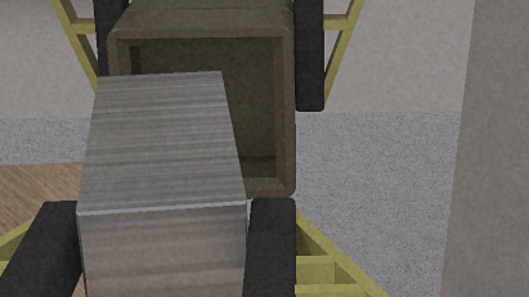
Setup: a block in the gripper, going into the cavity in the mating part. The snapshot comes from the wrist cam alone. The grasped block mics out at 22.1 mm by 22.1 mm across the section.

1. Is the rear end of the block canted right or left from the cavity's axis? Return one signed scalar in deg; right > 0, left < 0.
7

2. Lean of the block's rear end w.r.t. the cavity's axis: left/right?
right

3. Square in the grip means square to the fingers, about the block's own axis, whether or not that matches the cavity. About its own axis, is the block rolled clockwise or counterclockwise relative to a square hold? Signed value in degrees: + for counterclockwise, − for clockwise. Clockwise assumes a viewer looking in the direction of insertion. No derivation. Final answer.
0

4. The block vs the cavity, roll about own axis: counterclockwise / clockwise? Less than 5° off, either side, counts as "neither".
neither

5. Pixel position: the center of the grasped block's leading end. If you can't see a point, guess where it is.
[164, 129]

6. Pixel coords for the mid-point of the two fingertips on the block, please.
[170, 225]

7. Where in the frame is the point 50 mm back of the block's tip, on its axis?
[167, 257]

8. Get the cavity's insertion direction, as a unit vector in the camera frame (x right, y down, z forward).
[-0.01, -0.38, 0.92]

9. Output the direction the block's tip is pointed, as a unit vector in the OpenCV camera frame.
[-0.14, -0.41, 0.90]

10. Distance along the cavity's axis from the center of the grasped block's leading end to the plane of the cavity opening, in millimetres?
12.4 mm

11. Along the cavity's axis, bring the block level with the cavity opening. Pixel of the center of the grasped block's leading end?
[171, 109]

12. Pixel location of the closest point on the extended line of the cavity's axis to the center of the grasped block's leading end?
[198, 137]
